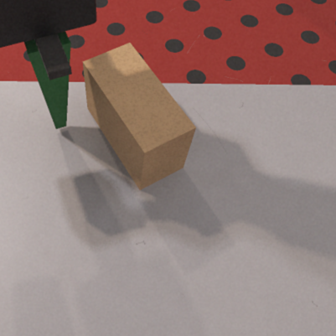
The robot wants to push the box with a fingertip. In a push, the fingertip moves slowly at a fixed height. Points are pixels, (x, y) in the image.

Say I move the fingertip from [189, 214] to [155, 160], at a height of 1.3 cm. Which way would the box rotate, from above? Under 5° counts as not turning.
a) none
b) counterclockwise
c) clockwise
a
